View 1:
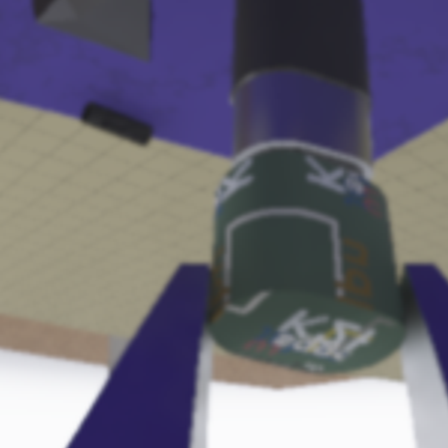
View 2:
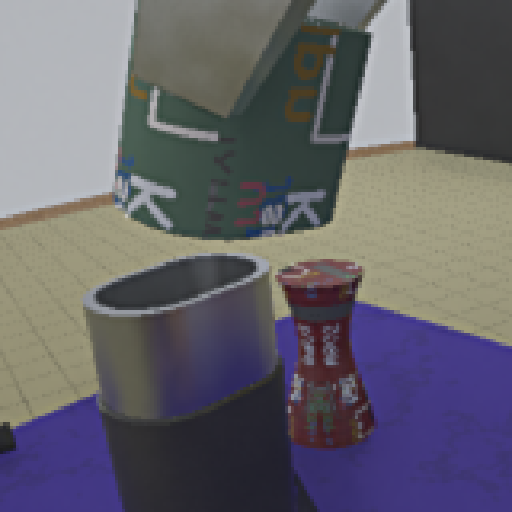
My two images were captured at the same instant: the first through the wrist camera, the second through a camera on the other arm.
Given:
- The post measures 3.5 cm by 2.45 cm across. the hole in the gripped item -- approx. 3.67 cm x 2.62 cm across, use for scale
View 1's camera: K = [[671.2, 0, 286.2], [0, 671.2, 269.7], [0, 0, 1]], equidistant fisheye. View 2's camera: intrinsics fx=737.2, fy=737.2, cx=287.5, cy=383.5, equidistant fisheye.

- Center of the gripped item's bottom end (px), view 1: (303, 204)
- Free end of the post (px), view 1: (303, 172)
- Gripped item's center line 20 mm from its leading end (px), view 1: (306, 281)
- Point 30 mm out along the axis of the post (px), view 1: (305, 291)
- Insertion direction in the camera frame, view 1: [-0.01, -0.95, 0.30]
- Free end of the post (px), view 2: (177, 280)
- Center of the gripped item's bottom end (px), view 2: (226, 205)
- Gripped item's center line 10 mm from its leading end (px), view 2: (235, 148)
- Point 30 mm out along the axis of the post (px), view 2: (155, 112)
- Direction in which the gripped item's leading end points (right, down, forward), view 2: [-0.18, 0.84, 0.51]
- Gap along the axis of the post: 13.1 mm
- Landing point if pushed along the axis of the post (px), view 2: (234, 278)
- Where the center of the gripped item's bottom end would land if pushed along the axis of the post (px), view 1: (302, 151)
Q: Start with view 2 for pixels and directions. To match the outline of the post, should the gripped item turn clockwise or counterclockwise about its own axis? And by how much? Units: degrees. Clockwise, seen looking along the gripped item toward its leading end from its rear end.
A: 0°
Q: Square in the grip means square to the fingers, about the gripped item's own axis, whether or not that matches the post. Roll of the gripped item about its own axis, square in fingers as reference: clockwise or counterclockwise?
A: Clockwise
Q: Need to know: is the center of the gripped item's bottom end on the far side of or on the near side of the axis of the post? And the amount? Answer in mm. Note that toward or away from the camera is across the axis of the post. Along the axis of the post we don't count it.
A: Near side, 3.6 mm
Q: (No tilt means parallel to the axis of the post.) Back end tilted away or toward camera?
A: toward
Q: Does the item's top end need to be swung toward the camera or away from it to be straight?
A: The top end needs to be swung away from the camera.
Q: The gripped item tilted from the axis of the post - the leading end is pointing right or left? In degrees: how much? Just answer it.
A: Left, 14°
